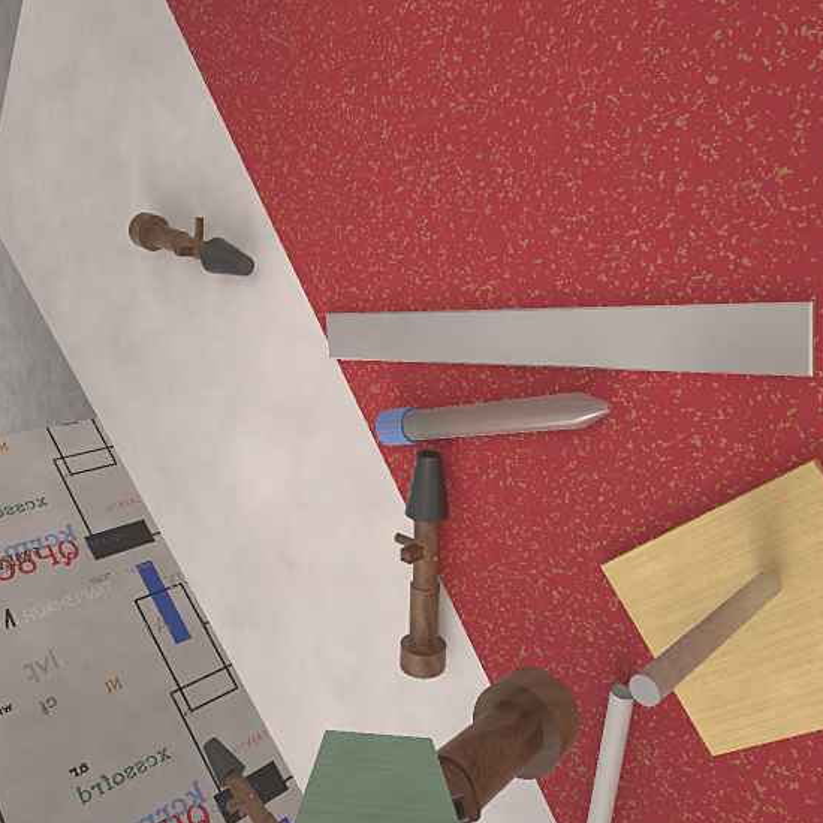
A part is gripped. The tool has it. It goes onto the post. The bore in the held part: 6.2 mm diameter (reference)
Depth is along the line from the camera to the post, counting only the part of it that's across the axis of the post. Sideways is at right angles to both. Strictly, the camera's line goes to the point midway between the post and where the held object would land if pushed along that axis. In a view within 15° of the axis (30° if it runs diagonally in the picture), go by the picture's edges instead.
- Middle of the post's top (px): (644, 690)
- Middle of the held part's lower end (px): (537, 711)
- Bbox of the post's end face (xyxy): [629, 675, 659, 706]
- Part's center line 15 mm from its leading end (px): (497, 746)
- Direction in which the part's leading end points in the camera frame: [0.58, -0.04, 0.81]
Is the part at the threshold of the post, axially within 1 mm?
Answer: No
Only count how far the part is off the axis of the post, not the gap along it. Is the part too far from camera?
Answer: Yes
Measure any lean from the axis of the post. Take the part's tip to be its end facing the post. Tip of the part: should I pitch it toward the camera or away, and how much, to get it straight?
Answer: Toward, 12°
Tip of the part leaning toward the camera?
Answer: No
